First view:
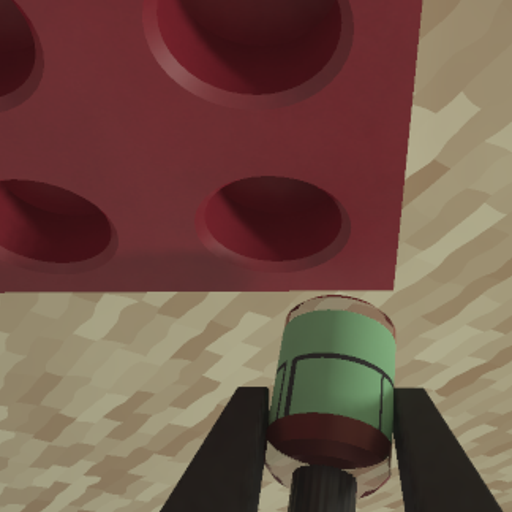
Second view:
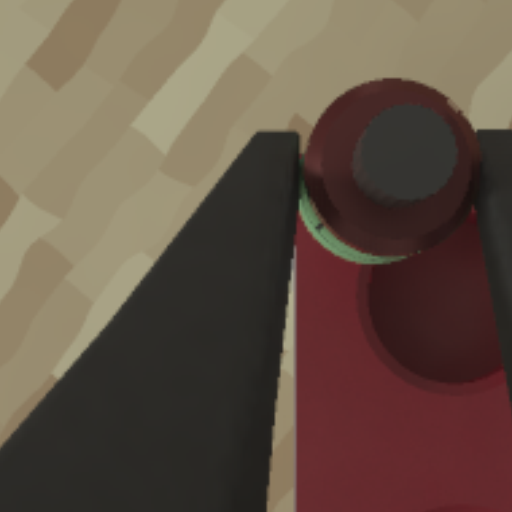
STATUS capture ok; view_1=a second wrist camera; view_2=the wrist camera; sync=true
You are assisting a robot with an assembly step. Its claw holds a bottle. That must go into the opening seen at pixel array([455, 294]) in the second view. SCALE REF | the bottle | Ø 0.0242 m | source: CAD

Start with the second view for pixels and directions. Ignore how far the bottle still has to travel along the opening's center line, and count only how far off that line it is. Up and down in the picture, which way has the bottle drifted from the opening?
Up
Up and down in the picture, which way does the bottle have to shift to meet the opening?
Down
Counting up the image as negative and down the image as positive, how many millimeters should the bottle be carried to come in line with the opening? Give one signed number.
+16 mm
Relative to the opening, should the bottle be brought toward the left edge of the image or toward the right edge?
It should be brought toward the right edge.
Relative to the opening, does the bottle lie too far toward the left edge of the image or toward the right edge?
It lies too far toward the left edge.
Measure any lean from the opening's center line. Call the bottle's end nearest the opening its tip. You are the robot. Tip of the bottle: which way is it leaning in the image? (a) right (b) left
b
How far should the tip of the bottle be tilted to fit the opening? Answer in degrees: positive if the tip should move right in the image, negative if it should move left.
+6.1°
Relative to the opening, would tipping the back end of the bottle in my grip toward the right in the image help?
No
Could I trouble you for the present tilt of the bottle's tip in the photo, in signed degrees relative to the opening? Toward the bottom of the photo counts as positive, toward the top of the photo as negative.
-2.8°
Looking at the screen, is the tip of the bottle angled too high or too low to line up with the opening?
Too high
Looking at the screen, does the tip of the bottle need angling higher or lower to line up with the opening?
Lower
